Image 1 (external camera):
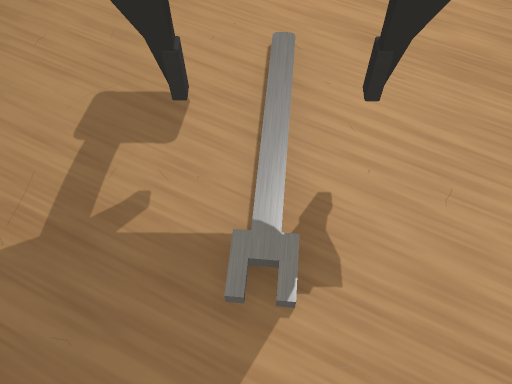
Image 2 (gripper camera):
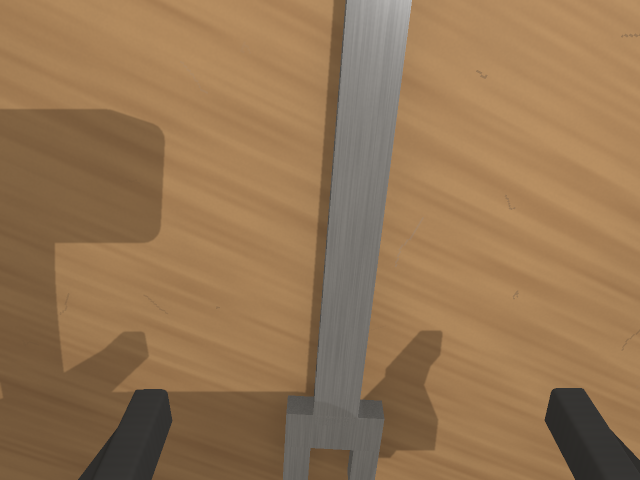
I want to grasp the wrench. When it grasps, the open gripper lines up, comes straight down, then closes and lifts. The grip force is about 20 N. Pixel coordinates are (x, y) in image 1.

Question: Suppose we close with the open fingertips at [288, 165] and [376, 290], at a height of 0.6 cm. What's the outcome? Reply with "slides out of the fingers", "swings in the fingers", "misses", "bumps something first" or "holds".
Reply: bumps something first
